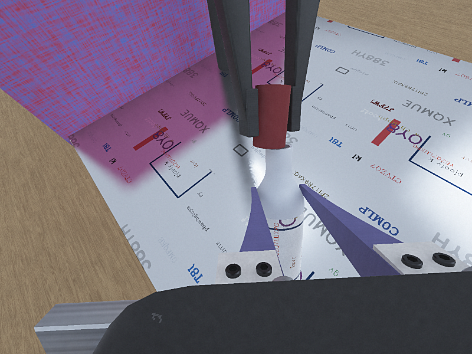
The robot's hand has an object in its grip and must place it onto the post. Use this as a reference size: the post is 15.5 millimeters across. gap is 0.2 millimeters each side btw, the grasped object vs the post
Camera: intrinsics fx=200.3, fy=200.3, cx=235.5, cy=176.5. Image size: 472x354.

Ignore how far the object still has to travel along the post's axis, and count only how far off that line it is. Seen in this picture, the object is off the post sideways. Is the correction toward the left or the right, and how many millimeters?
Toward the right, 5.8 mm
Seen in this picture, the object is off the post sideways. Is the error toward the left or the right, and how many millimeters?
Toward the left, 5.8 mm
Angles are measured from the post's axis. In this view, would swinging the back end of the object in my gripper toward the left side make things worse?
No
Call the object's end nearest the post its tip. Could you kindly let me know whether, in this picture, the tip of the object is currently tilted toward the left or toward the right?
The tip is tilted toward the left.
